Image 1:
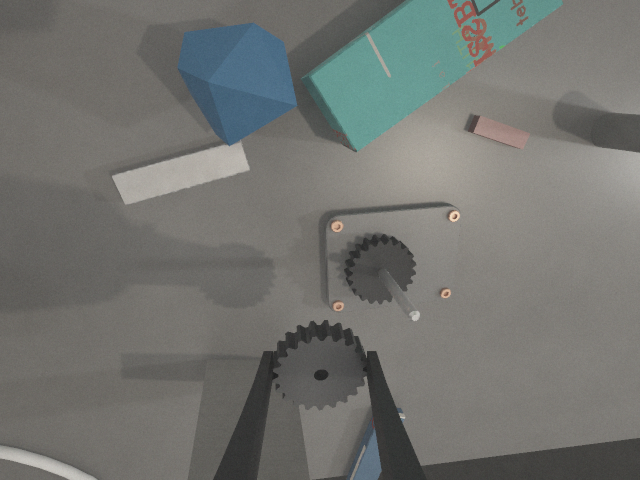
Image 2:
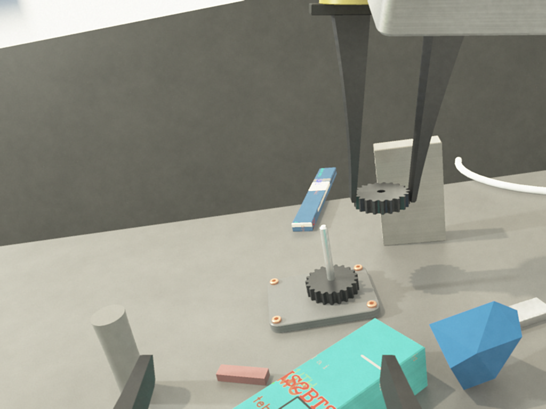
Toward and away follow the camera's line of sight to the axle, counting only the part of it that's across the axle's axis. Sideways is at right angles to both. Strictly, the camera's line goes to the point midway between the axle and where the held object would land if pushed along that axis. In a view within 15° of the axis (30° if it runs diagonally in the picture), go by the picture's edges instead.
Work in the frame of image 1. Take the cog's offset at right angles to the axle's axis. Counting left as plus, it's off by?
43 mm
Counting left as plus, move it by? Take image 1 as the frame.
-43 mm
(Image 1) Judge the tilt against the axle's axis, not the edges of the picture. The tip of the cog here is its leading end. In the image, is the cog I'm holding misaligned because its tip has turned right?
Yes
